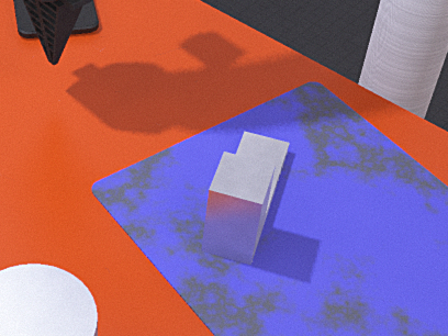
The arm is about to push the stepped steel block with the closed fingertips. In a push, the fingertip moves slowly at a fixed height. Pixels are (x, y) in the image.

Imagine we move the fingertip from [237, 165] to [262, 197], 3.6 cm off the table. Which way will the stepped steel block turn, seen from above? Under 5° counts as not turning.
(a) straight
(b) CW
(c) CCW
b
